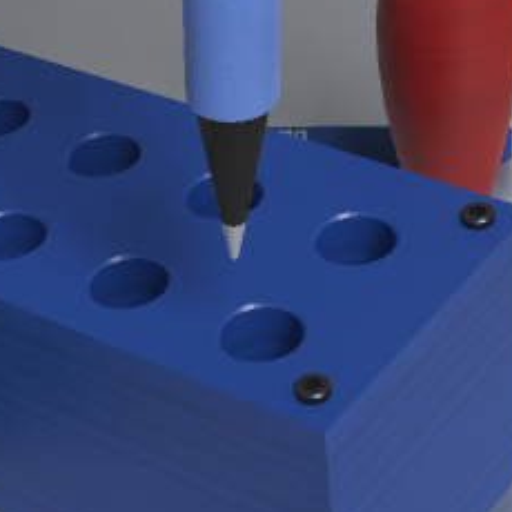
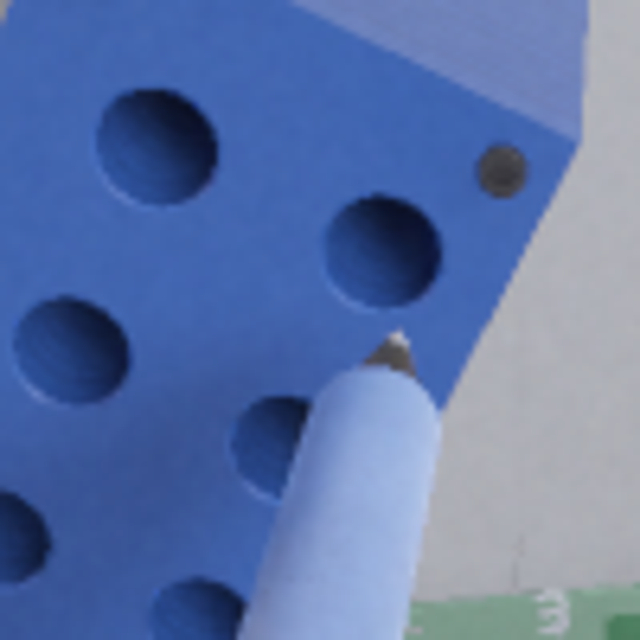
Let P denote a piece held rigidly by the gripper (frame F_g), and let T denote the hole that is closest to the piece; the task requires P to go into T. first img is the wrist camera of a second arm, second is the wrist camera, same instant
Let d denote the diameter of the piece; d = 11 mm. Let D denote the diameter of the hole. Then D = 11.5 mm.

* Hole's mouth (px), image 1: [261, 331]
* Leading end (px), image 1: [234, 256]
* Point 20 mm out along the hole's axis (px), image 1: [247, 211]
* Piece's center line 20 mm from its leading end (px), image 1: [232, 124]
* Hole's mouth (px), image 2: [381, 255]
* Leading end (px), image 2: [398, 336]
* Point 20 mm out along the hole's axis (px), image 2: [362, 341]
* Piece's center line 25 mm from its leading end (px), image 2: [373, 434]
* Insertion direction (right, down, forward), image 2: [0.04, -0.56, 0.83]
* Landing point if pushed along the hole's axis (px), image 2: [410, 273]
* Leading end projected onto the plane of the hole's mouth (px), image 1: [245, 344]

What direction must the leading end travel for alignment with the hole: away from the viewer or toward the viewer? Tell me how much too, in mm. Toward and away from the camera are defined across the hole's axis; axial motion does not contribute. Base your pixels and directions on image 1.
2 mm away

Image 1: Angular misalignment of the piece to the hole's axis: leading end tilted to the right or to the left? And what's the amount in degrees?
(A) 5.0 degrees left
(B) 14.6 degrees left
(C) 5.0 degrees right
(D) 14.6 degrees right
A

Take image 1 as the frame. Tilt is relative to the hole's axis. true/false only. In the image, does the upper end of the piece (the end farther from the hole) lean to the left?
false

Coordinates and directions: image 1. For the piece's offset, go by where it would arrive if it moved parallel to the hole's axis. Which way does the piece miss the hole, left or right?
left

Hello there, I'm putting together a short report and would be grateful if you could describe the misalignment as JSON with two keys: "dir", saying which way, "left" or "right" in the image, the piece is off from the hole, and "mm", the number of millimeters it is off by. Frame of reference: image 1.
{"dir": "left", "mm": 2}

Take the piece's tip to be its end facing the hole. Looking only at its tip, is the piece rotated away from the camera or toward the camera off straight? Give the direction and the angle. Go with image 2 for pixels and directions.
Away from the camera, 5.0°

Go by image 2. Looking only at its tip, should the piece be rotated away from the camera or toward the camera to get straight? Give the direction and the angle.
Toward the camera, 5.0°

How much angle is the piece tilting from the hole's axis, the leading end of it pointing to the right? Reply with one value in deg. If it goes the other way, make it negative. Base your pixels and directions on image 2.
+1.2

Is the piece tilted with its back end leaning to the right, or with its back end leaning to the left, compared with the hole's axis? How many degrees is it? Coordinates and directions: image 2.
1.2 degrees left
